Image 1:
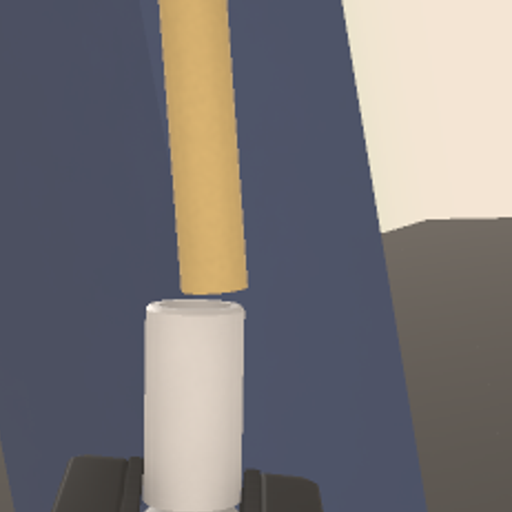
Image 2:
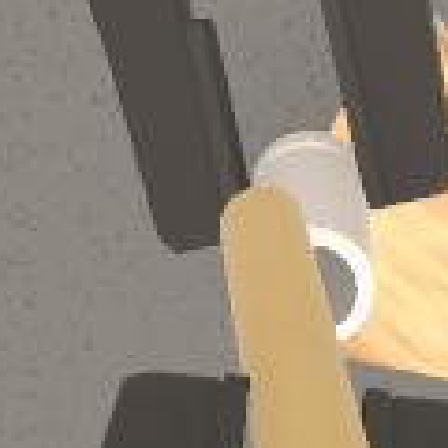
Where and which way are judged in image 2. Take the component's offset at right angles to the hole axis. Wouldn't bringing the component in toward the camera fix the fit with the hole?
No
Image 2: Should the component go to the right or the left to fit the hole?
It should go to the right.
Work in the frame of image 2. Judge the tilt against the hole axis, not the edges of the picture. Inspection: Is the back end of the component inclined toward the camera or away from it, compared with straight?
The back end is inclined 3° toward the camera.
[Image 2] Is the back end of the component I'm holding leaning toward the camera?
Yes.
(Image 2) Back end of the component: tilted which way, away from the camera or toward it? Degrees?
Toward the camera, 3°
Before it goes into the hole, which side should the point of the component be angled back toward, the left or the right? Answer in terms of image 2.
It should be angled back toward the right.
